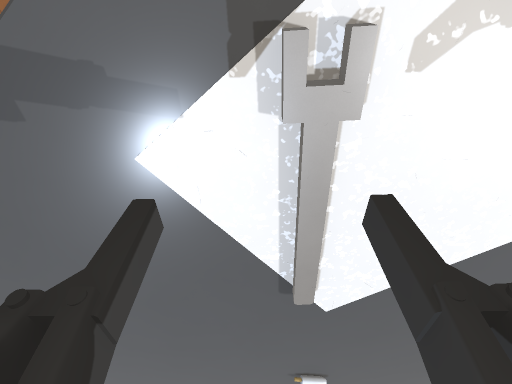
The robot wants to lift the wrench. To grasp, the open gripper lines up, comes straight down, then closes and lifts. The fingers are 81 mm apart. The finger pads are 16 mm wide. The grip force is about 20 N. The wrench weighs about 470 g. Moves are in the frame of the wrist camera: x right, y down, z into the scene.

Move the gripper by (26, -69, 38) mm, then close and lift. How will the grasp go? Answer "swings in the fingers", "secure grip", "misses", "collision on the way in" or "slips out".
swings in the fingers

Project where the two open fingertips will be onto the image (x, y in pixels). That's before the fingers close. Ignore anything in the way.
(233, 80) and (384, 75)
